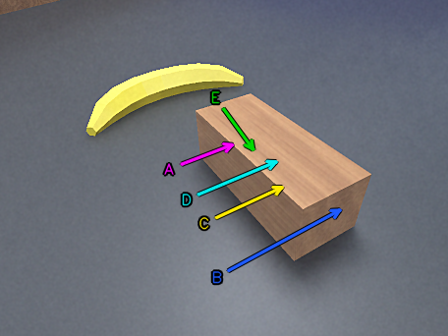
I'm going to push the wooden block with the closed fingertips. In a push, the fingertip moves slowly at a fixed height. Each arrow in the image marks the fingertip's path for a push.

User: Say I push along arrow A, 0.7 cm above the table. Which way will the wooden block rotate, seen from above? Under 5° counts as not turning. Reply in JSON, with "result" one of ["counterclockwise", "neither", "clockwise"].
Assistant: {"result": "clockwise"}
